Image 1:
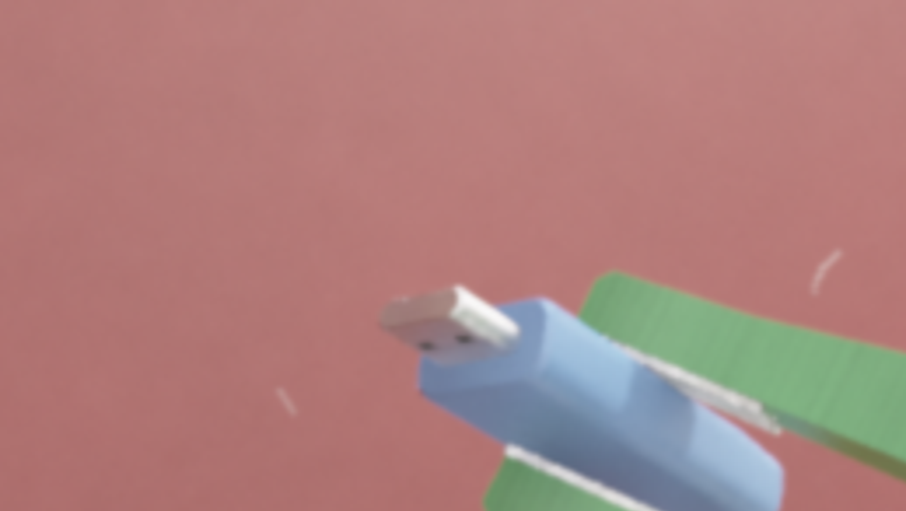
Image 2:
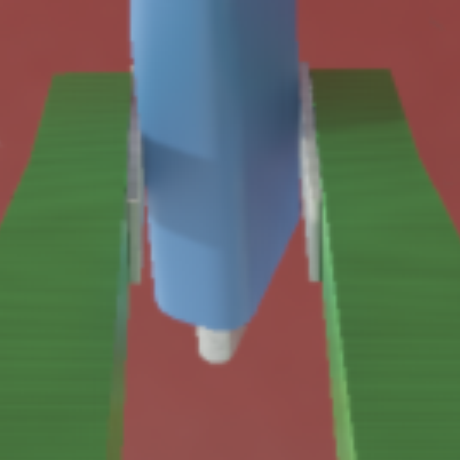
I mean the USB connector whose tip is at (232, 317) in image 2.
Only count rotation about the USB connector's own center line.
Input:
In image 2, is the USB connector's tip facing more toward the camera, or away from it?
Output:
away
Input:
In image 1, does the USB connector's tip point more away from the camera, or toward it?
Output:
toward
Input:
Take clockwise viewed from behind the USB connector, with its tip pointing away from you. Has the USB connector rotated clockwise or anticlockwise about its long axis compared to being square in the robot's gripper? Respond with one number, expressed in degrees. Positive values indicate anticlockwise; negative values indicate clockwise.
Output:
-23
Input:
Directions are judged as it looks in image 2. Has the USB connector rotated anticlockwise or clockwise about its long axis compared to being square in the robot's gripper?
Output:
clockwise
